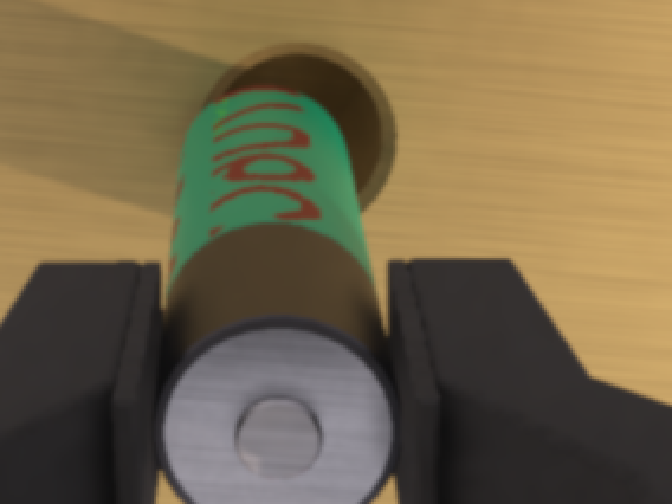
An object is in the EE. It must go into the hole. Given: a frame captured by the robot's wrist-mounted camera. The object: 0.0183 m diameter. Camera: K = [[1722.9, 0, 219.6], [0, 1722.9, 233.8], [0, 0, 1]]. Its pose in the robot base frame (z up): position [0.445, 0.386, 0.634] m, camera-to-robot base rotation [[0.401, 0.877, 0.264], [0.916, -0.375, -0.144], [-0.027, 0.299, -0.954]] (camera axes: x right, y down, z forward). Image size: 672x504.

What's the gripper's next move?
Swing the object's tail end 2 degrees up in the image, pivoting on its leading end. Move the object 3.6 mm right and 2.4 mm up in the image. Then push it straight in.

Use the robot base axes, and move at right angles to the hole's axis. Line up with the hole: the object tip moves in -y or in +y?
+y

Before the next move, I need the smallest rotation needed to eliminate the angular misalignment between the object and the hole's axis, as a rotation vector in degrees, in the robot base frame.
[0, -2, 0]

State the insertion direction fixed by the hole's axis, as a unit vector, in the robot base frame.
[0.00, 0.00, -1.00]

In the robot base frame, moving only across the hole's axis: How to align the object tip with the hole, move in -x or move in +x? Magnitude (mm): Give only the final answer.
-x, 0.8 mm
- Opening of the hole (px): (296, 141)
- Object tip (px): (263, 167)
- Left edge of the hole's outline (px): (210, 141)
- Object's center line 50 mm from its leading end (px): (273, 351)
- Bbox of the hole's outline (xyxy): [210, 56, 383, 224]
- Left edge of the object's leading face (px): (178, 167)
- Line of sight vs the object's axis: 17 degrees
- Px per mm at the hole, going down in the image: 8.9
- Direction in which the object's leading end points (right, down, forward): [0.01, -0.33, 0.94]
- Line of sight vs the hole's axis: 14 degrees
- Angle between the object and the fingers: 2 degrees

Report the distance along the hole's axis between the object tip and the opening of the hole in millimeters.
Hard to tell from nearly end-on: probably 0 to 14 mm. A look from the side would help.
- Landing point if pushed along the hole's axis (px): (263, 162)
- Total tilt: 2 degrees
